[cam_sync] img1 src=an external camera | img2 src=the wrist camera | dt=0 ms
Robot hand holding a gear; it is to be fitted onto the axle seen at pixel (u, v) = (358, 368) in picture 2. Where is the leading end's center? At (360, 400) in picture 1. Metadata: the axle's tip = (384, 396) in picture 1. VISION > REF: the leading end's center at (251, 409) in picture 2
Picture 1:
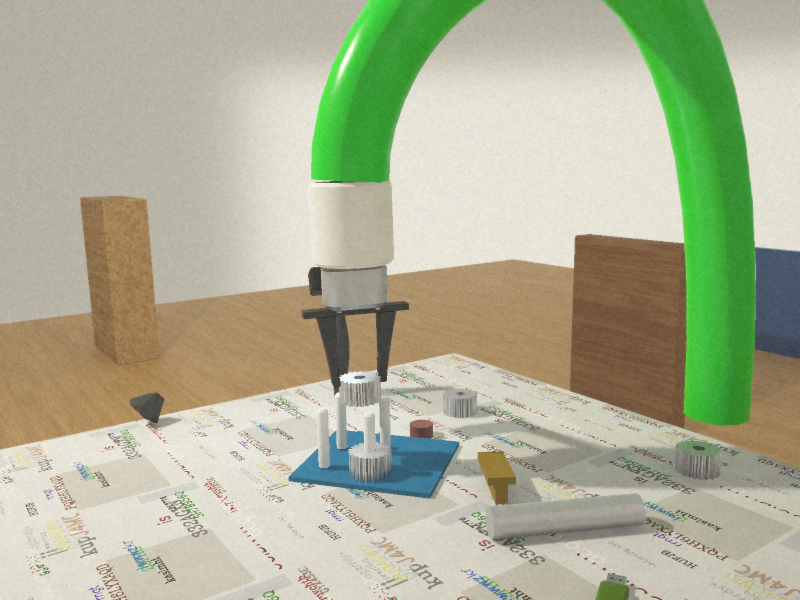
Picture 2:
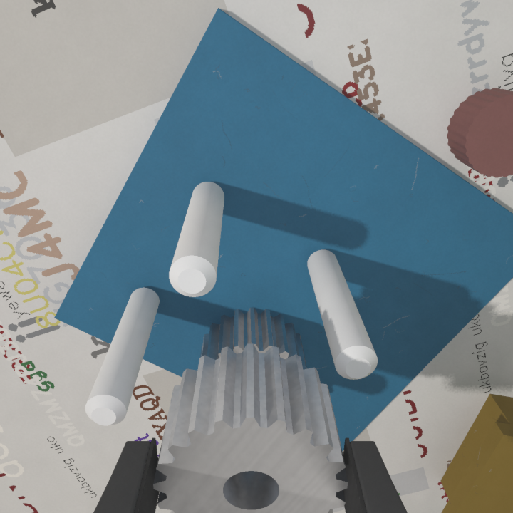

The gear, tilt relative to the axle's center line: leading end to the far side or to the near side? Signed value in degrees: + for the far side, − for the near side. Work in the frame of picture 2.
1
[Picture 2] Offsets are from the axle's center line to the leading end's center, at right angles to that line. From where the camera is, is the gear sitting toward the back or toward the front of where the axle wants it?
back
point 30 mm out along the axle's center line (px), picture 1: (383, 365)
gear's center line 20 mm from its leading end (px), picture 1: (359, 378)
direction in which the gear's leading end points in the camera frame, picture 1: [0.03, 0.98, 0.19]
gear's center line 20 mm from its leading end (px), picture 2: (251, 485)
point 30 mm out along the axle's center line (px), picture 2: (397, 483)
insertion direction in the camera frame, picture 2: [-0.02, -0.44, 0.90]
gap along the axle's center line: 0.003 m
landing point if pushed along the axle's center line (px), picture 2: (250, 402)
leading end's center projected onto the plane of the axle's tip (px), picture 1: (360, 402)
